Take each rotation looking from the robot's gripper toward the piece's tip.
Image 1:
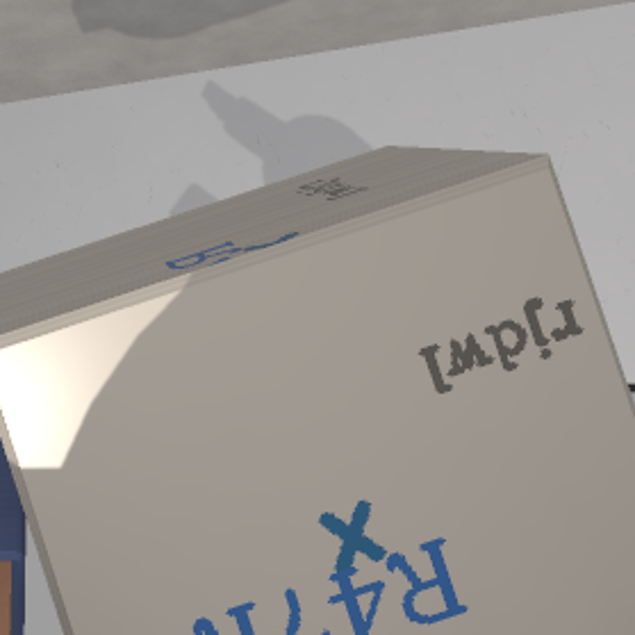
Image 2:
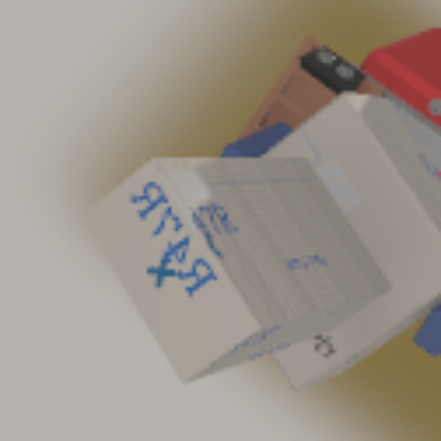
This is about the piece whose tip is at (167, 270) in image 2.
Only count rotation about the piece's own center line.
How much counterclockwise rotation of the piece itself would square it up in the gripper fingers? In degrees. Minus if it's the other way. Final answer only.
-19
